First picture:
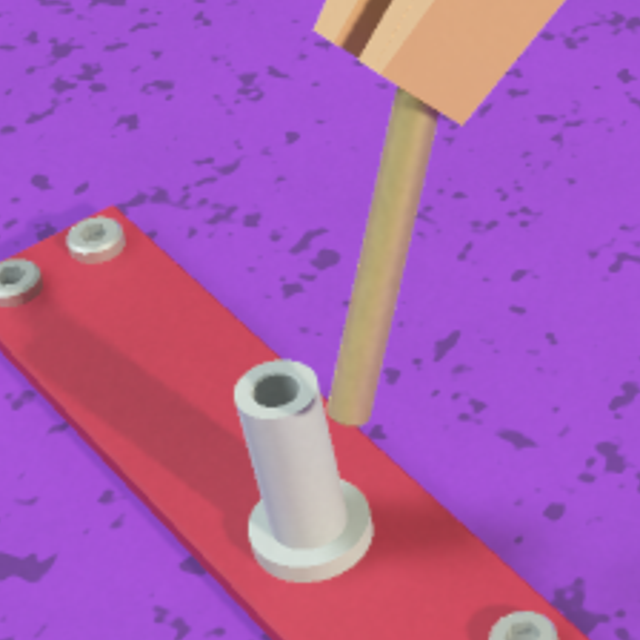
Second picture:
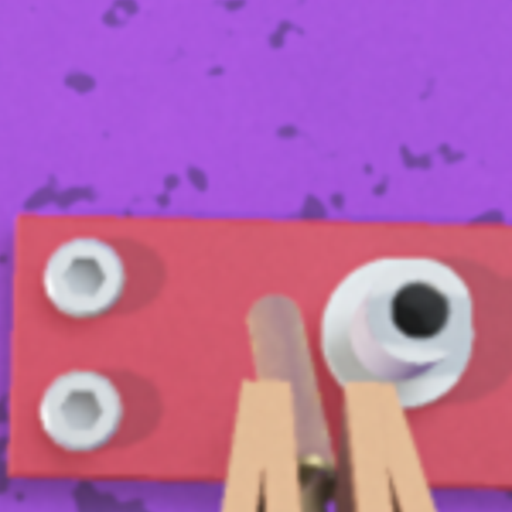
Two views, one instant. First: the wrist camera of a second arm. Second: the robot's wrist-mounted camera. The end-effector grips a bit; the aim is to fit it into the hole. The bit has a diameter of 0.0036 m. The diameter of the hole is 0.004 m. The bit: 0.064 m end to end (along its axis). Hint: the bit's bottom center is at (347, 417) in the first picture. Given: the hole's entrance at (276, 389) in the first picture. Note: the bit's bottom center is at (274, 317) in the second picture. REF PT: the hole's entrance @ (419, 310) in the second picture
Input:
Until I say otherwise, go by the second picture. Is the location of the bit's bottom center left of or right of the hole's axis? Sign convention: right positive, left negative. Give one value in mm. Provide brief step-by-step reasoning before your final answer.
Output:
Bottom at (274, 317), hole at (419, 310)
Gap along the axis ≈ 3.3 mm
Pushed straight in, it lands at (272, 322)
Its miss has a component of 147.6 px left
Scale that way ≈ 14.42 px/mm
Offset = 147.6 / 14.42 = 10.2 mm
So: -10.2

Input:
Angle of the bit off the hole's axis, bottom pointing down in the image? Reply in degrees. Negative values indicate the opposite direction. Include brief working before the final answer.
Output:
Bottom at (274, 317)
30 mm back along its center line: (309, 496)
If it were straight, that would be at (296, 267)
The difference has a component of 224.9 px down in the image
At about 17.51 px/mm, that's 224.9 / 17.51 = 12.8 mm
Its upper end leans asin(12.8 / 30) = 25° that way, so its bottom points up in the image
So: -25

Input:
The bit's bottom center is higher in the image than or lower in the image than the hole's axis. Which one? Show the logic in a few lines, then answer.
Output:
Bottom at (274, 317), hole at (419, 310)
Gap along the axis ≈ 3.3 mm
Pushed straight in, it lands at (272, 322)
Its miss has a component of 11.1 px down in the image
Scale that way ≈ 14.4 px/mm
Offset = 11.1 / 14.4 = 0.8 mm
So: lower
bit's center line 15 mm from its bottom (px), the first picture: (384, 253)
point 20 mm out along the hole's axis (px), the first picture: (230, 206)
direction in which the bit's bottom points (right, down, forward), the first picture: [-0.26, 0.85, 0.45]
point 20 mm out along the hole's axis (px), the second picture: (450, 279)
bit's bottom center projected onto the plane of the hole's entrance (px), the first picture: (353, 445)

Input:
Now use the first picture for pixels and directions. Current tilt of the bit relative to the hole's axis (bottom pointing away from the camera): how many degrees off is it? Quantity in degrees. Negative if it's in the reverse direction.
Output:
-13

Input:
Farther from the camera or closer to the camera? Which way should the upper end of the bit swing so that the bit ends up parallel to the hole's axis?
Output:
closer
